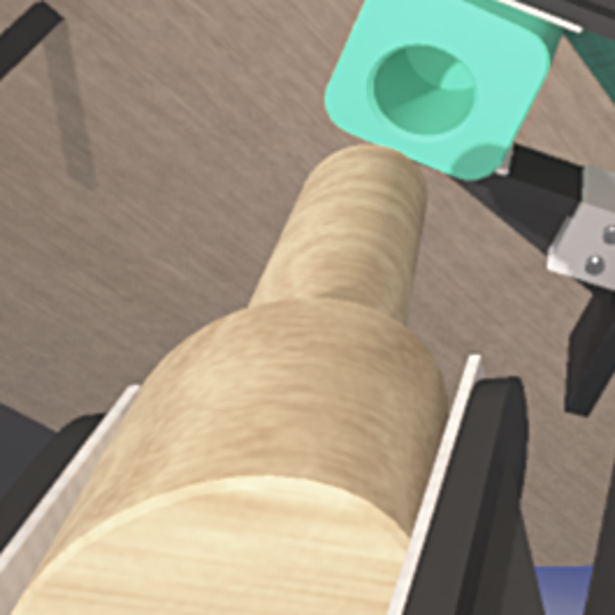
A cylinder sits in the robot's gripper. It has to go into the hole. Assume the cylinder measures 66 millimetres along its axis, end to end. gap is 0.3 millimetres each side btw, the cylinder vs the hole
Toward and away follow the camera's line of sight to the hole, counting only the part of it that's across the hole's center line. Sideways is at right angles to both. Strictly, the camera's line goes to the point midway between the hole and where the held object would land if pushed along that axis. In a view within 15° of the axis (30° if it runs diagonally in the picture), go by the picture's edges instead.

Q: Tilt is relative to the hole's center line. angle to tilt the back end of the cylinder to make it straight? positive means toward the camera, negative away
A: -12.8°
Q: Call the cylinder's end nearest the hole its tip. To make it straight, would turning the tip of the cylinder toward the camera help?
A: Yes
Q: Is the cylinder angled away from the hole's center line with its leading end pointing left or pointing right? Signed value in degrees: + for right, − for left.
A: -7.7
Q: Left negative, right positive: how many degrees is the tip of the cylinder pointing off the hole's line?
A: -7.7°
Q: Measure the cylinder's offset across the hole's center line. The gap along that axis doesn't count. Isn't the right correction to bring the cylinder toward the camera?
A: Yes
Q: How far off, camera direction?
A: 1.7 mm too far from the camera.
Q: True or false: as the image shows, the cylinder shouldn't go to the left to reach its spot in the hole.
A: False
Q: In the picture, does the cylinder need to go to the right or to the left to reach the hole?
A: It needs to go to the left.
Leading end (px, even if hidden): (367, 193)
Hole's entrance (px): (422, 94)
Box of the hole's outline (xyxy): [371, 48, 473, 138]
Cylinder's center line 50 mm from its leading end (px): (281, 472)
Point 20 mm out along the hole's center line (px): (379, 160)
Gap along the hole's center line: 25.1 mm
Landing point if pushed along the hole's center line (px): (424, 104)
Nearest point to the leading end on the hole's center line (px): (365, 180)
